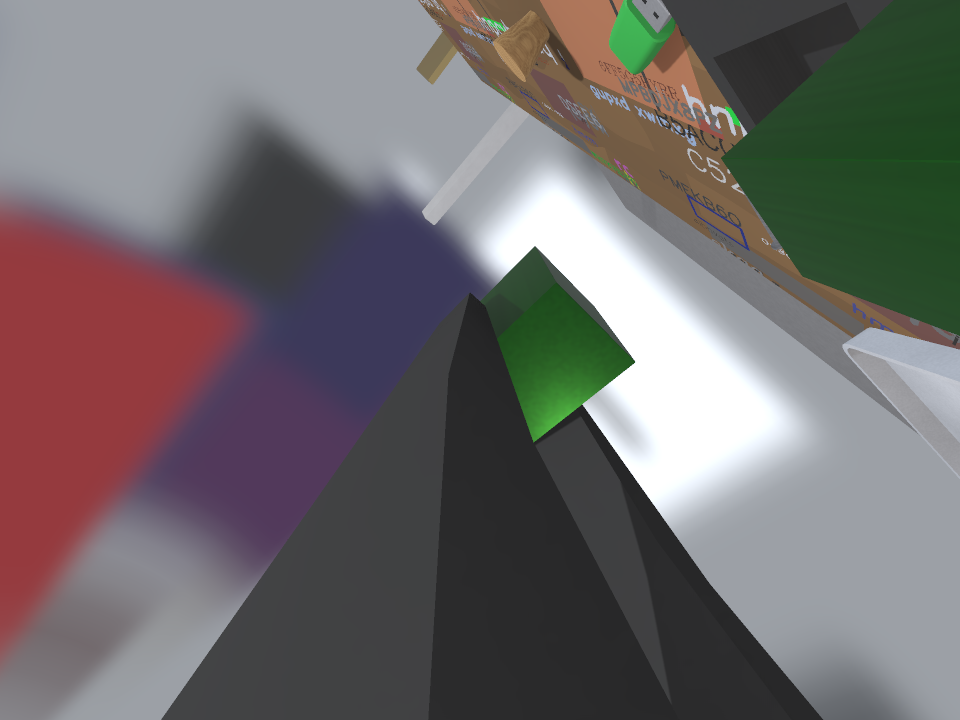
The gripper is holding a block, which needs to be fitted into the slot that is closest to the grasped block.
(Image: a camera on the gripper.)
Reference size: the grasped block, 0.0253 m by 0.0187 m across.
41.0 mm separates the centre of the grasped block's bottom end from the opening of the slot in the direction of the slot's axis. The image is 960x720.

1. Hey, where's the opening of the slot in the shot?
(799, 97)
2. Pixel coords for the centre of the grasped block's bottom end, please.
(579, 297)
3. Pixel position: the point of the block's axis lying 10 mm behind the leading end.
(538, 334)
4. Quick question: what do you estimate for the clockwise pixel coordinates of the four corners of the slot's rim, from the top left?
(713, 57), (846, 1), (918, 151), (773, 152)
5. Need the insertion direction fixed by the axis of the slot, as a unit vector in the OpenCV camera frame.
[0.69, -0.64, -0.34]
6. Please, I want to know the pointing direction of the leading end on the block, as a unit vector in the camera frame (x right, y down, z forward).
[0.69, -0.64, -0.34]
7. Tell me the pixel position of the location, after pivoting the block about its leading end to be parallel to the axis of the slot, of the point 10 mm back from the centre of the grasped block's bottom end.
(538, 334)
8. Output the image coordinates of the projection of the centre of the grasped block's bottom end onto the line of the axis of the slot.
(579, 296)
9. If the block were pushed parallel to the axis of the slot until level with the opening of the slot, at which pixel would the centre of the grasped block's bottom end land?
(800, 97)
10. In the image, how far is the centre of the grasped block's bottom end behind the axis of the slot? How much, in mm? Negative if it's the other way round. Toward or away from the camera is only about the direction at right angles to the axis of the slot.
-0.2
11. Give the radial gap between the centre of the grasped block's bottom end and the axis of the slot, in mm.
0.2 mm
